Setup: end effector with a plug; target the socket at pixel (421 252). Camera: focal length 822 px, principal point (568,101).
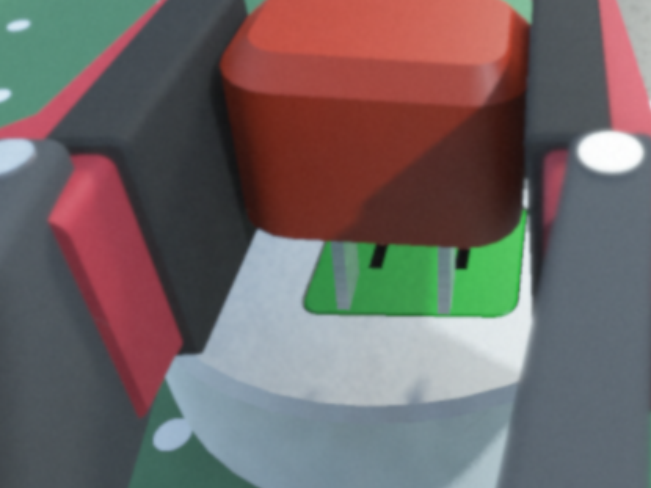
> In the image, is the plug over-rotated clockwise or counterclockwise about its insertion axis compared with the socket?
counterclockwise
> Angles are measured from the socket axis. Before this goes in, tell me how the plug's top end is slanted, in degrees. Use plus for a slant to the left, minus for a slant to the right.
-5°
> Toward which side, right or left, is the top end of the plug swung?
right
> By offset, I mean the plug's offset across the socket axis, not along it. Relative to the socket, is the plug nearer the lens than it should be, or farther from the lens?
Nearer
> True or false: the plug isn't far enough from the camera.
True
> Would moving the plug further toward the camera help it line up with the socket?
No
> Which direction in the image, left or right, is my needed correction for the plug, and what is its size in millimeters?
Right, 4 mm
